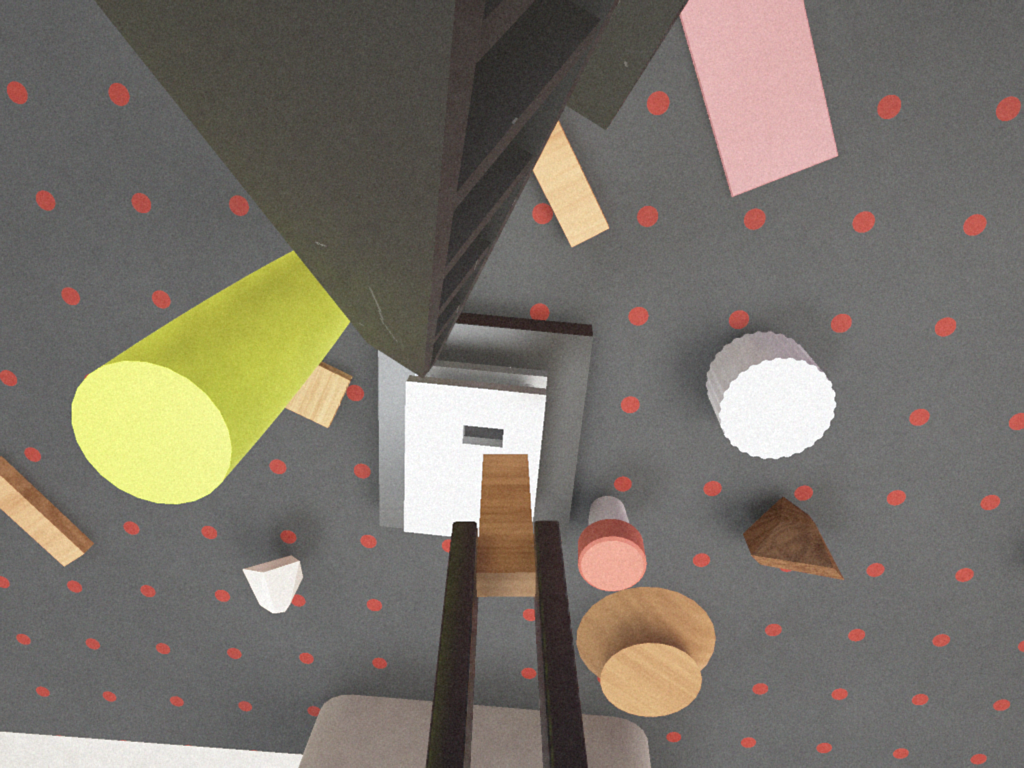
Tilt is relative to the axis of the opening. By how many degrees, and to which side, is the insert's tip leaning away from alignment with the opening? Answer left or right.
4.9 degrees, left
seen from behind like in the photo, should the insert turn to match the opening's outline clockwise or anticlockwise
clockwise
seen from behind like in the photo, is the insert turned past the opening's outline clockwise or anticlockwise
anticlockwise
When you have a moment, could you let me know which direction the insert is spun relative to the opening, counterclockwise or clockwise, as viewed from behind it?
Counterclockwise
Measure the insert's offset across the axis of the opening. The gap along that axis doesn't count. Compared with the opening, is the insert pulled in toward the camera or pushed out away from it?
Pulled in
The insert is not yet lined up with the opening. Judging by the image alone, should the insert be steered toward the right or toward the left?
Toward the left
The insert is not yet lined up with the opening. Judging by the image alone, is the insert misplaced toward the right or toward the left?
Toward the right
